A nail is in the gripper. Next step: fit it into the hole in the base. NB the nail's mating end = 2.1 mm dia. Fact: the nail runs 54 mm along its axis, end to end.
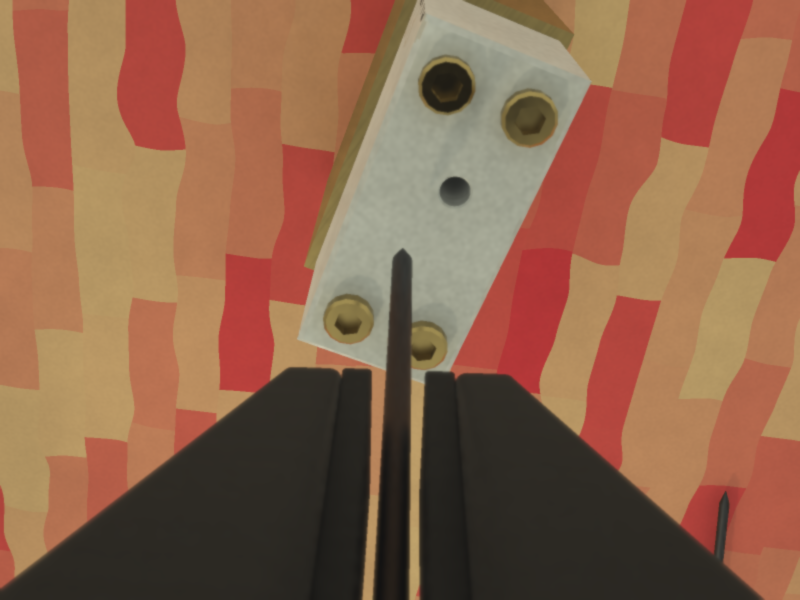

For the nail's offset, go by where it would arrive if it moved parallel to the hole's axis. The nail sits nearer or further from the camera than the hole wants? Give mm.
Further, 4.8 mm.
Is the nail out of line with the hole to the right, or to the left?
left
